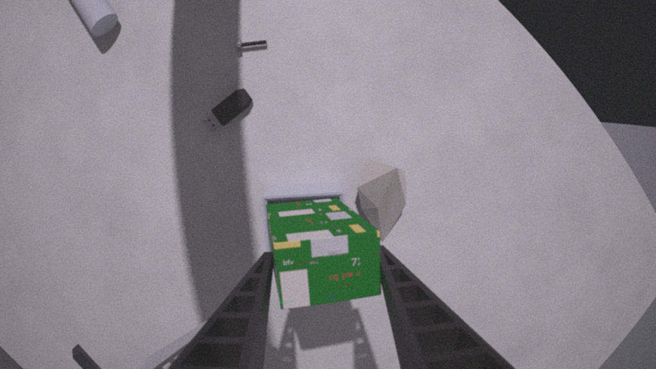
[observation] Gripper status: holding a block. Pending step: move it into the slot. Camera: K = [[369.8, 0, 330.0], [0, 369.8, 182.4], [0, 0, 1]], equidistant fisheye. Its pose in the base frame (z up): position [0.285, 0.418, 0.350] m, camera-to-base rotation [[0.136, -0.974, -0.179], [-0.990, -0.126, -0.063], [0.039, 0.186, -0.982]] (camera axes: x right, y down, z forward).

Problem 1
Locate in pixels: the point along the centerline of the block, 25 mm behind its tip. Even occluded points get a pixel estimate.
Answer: x=308, y=234
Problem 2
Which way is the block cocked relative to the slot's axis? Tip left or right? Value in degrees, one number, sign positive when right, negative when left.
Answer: -9
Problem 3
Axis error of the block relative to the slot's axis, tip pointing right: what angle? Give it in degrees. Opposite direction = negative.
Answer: -9
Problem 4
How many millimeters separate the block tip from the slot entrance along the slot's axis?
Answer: Hard to tell at this size: probably 0 to 25 mm. A closer look would help.
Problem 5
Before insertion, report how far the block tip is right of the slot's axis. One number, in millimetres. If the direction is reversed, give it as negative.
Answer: -1.0
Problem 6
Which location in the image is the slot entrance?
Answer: x=304, y=223
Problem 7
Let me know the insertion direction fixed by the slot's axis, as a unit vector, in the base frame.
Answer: [0.00, 0.00, -1.00]
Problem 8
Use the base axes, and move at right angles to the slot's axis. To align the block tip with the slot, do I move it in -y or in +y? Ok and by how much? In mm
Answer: 1.1 mm -y
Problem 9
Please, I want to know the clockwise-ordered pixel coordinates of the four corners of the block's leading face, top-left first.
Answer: x=265, y=204, x=336, y=197, x=339, y=243, x=270, y=250
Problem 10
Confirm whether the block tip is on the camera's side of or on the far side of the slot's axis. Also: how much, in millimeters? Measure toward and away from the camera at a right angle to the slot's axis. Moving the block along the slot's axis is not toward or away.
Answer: 5.3 mm to the camera's side
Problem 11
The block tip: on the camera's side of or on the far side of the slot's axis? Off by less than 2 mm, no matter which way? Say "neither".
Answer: camera's side
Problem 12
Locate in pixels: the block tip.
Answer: x=303, y=224
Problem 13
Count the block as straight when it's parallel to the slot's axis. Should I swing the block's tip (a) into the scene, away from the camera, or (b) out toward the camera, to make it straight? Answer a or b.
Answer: b
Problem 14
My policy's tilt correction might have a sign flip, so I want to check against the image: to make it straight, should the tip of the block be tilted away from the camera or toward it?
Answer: The tip should be tilted toward the camera.
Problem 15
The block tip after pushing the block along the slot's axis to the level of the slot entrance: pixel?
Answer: x=304, y=217
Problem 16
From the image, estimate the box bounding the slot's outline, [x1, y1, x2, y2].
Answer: [266, 197, 342, 249]
